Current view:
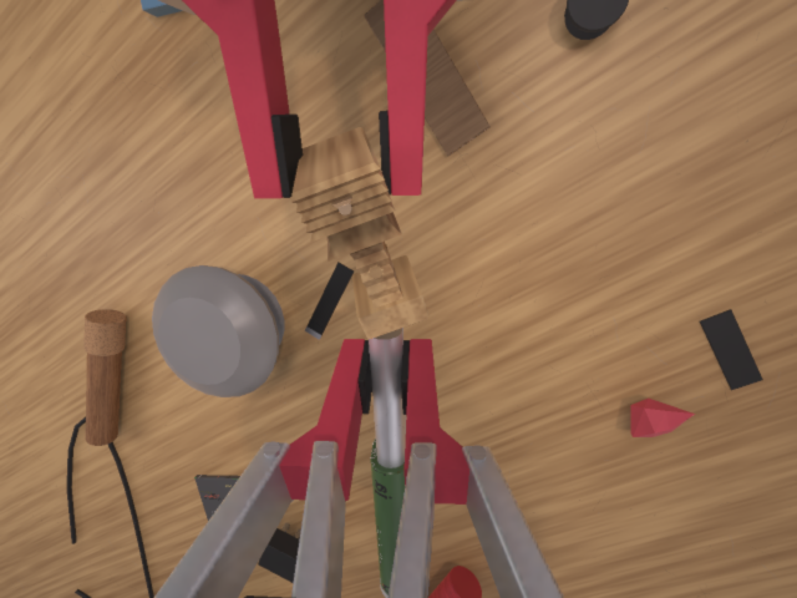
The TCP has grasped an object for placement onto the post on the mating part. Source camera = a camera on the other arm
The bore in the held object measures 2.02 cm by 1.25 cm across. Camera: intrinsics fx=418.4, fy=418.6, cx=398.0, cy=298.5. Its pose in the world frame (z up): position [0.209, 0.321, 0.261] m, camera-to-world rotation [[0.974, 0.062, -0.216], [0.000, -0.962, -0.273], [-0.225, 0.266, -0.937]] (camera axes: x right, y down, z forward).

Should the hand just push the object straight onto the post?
No. Swing the object's rear end 16 degrees to the right and 10 degrees further from the camera, pivoting on its leading end. Turn it 11 degrees clockwise, as seen from its rear end. Shift the object 0.27 cm to the left and 0.25 cm further from the camera. Then slide it straight on.
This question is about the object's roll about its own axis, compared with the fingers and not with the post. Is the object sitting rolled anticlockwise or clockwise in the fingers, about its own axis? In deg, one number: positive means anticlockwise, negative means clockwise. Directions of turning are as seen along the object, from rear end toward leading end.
12
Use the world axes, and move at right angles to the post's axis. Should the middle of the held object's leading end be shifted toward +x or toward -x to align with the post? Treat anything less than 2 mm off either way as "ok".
-x
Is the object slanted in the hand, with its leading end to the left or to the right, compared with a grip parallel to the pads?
right
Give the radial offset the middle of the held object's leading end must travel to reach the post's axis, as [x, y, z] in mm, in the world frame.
[-3.3, 0.3, -1.6]
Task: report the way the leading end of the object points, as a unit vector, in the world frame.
[0.23, -0.90, -0.37]
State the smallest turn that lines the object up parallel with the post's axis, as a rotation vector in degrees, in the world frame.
[-13, 2, -13]
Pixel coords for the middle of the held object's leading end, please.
[392, 305]
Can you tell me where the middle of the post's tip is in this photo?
[385, 326]
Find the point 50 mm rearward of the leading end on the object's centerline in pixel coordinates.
[337, 169]
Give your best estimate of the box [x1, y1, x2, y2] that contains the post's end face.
[368, 314, 403, 339]
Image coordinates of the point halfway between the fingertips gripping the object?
[342, 191]
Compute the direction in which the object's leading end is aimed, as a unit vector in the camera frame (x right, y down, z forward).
[0.31, 0.78, 0.54]
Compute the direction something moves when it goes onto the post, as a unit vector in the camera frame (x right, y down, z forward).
[0.03, 0.91, 0.41]
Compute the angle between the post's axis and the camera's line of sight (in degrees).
62 degrees
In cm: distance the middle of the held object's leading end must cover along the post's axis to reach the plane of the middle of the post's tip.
0.93 cm
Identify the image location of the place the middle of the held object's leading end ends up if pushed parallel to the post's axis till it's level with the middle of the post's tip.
[393, 328]
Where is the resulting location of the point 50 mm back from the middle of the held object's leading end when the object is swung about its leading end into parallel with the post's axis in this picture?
[386, 154]
